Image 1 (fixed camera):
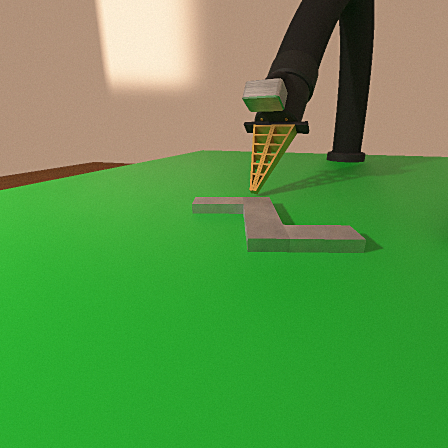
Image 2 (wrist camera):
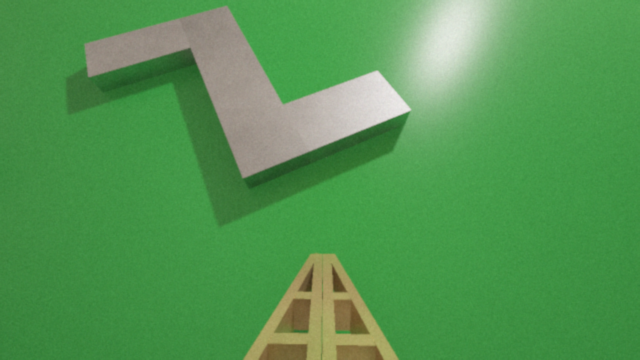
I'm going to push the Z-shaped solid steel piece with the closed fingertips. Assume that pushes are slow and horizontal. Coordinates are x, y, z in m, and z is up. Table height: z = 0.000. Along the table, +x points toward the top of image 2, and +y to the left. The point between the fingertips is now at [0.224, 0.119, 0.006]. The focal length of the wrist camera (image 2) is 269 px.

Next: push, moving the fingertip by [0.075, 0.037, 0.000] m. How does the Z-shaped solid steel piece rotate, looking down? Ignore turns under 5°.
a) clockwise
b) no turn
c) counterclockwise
b

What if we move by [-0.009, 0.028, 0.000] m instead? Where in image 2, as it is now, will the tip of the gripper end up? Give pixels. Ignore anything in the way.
[239, 289]
